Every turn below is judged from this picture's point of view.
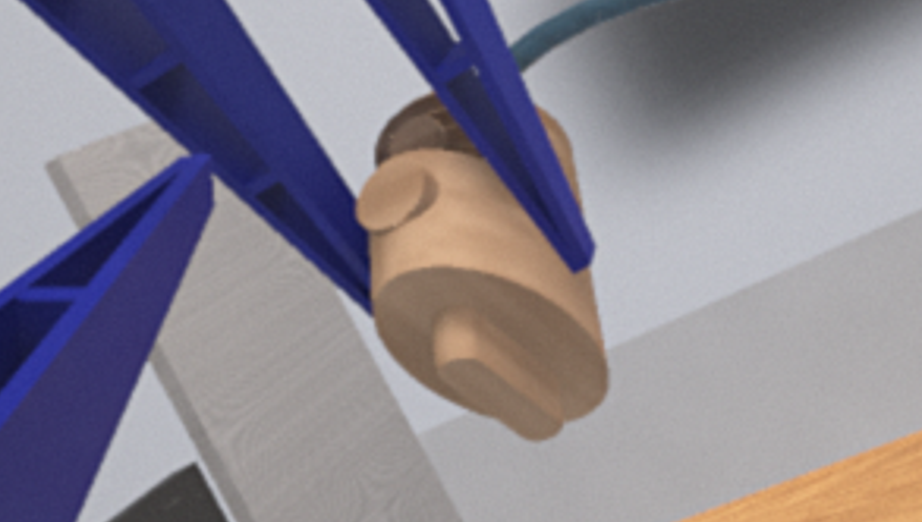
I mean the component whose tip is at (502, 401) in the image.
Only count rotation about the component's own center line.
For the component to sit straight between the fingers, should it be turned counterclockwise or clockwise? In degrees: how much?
Counterclockwise, 3°
